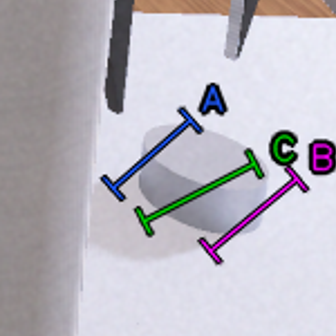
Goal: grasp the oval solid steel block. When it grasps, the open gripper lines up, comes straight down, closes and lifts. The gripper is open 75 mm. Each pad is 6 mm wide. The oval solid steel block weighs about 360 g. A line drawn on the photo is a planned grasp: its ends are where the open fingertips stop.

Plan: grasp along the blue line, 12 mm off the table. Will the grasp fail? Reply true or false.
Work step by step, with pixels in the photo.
Open fingertips: (113, 188) and (190, 120)
Way in: clear.
The fingers overlap it by 10 mm from their tips.
They meet a corner or a slope.
That's too steep for friction to hold.
Answer: true
